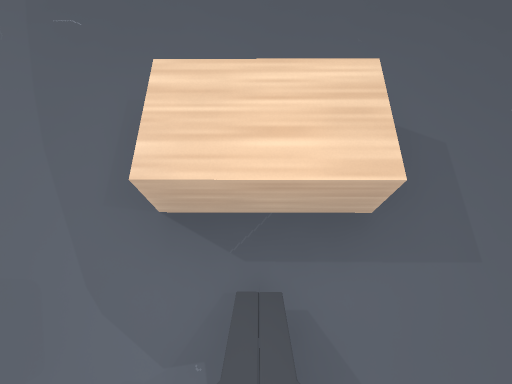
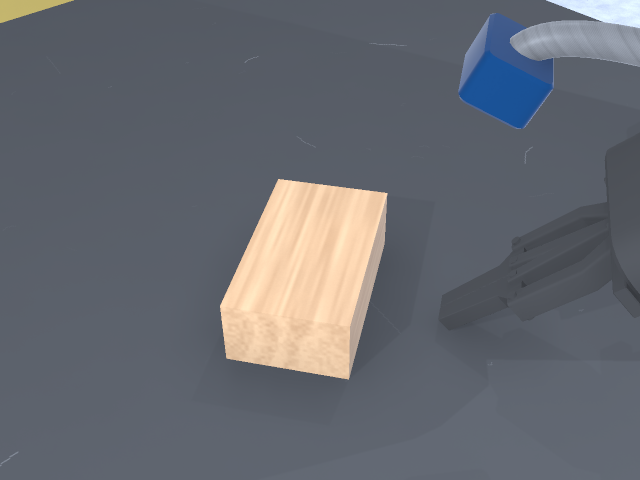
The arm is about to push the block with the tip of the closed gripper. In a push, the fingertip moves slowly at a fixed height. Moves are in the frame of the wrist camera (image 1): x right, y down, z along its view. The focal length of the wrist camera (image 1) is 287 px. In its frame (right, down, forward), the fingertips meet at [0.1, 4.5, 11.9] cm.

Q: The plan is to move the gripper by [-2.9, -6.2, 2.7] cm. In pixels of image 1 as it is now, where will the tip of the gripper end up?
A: [201, 159]

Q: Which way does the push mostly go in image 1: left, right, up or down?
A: up

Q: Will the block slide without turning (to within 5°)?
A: No

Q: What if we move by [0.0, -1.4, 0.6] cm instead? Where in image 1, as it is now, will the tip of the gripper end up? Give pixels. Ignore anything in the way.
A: [259, 262]
